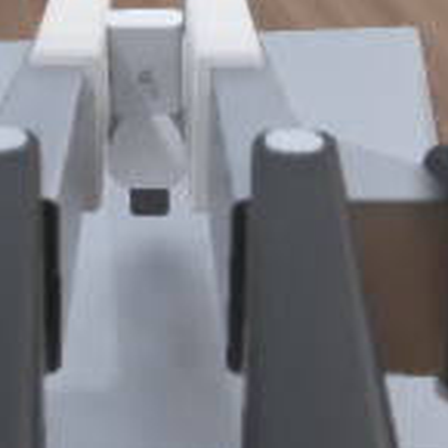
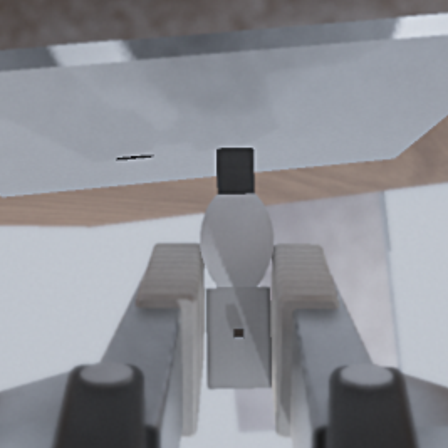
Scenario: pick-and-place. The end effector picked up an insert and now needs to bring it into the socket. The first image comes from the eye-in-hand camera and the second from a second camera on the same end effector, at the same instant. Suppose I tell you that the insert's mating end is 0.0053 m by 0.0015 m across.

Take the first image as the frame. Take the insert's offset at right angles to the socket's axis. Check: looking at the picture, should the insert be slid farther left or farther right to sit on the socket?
Farther right
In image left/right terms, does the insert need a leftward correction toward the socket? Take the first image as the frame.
No
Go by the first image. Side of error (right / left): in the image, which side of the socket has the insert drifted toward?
Left
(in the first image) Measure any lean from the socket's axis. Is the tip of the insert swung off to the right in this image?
No.
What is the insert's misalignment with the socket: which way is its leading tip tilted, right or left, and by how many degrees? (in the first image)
Left, 5 degrees
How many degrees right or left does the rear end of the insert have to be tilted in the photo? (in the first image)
5° left.
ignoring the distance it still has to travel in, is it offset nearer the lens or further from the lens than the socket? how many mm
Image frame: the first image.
nearer the lens, 15.9 mm
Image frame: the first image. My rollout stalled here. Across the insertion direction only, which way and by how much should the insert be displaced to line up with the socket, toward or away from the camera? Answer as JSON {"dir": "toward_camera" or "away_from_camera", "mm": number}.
{"dir": "away_from_camera", "mm": 15.9}
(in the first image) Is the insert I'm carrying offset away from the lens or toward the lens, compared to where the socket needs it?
It's offset toward the lens.
